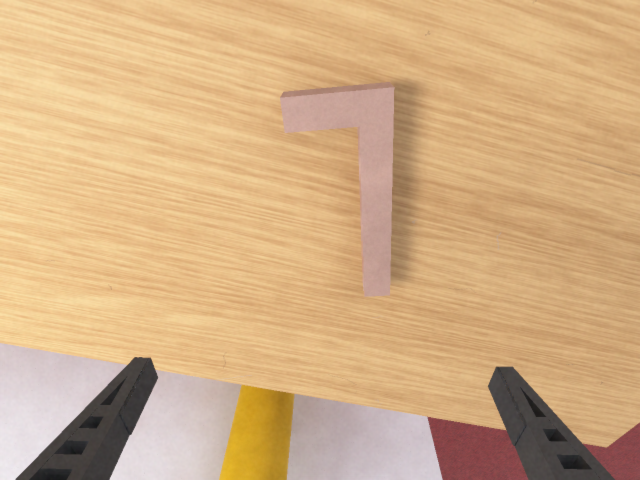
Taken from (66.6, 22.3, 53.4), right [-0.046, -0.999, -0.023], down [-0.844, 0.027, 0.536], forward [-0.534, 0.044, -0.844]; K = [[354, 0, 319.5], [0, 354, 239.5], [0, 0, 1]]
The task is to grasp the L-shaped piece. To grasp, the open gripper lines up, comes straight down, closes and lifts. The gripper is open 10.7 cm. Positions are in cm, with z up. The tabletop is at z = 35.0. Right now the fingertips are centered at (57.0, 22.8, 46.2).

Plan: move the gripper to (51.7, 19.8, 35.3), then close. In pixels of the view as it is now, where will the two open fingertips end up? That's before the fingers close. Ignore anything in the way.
(292, 281) and (456, 285)

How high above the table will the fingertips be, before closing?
0.3 cm

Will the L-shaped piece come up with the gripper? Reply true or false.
true
